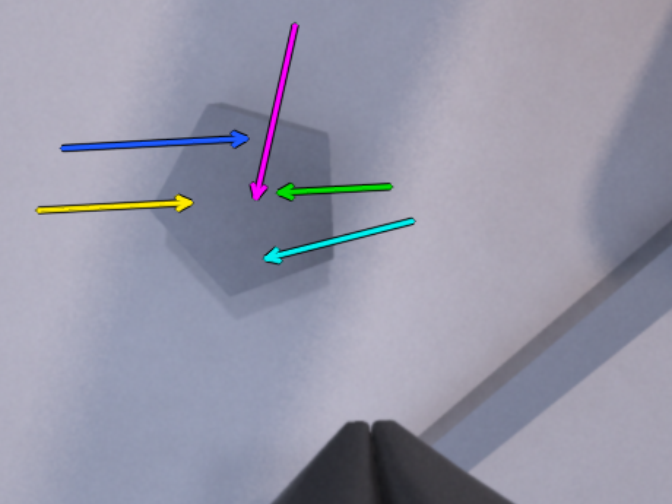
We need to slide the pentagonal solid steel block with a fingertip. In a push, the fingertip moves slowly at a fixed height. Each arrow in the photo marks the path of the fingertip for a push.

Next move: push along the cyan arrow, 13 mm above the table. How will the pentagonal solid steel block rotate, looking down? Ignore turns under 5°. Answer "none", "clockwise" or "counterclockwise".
clockwise
